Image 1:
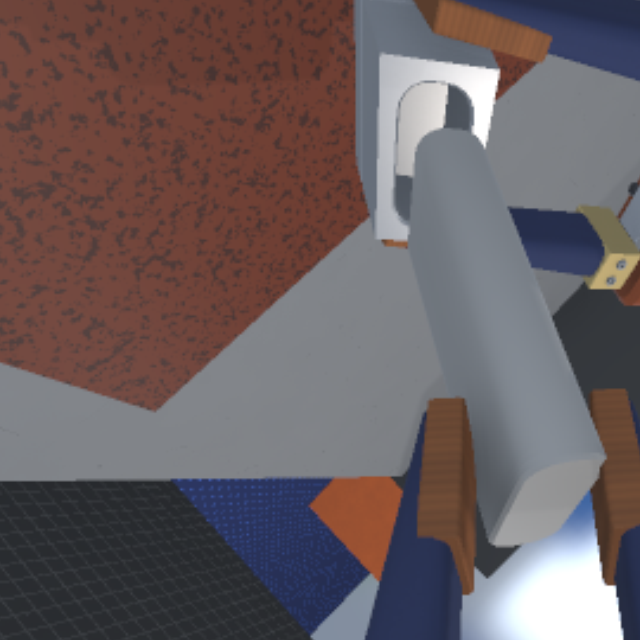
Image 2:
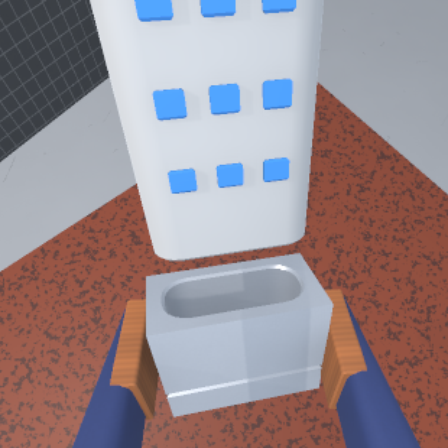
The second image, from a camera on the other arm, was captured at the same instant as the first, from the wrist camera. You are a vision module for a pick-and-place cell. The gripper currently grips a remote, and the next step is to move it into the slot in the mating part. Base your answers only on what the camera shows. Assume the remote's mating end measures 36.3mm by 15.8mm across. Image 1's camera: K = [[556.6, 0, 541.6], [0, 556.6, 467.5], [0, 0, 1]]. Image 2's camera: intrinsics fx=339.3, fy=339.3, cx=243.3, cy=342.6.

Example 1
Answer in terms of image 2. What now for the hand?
It's lined up and straight, so guide it straight in.

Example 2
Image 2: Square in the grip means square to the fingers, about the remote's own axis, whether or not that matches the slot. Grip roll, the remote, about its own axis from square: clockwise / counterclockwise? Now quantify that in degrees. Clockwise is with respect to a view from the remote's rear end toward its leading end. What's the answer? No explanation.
17 degrees clockwise
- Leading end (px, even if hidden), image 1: (443, 201)
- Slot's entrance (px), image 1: (431, 163)
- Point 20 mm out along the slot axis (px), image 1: (449, 217)
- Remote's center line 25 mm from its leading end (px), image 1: (468, 276)
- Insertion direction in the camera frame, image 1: [-0.29, -0.86, 0.41]
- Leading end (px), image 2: (229, 238)
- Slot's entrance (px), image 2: (232, 289)
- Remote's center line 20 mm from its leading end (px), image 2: (222, 146)
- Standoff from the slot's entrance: 14.7 mm
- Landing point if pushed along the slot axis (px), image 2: (233, 288)
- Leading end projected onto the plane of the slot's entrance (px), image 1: (430, 162)
